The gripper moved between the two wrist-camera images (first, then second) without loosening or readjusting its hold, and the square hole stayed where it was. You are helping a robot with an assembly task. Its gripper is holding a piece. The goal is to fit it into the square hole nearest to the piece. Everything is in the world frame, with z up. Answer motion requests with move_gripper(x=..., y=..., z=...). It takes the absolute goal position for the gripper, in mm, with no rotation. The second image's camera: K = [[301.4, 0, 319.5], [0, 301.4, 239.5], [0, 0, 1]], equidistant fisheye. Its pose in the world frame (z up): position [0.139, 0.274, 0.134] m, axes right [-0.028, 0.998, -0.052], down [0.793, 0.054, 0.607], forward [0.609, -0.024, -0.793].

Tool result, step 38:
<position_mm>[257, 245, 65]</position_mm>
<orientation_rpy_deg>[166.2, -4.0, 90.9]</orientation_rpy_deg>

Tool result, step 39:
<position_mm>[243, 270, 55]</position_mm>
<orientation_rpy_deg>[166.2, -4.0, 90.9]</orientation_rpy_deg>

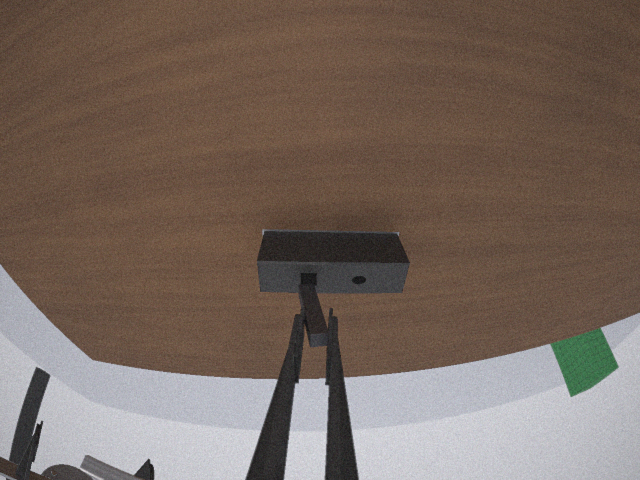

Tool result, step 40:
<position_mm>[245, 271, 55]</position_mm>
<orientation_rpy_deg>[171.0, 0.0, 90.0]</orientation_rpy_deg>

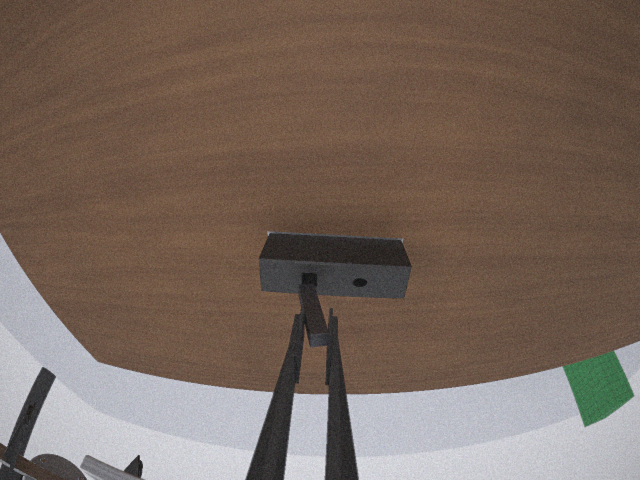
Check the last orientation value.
[171.0, 0.0, 90.0]
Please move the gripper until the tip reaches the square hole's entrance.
move_gripper(x=243, y=272, z=50)
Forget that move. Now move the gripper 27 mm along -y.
move_gripper(x=245, y=244, z=55)
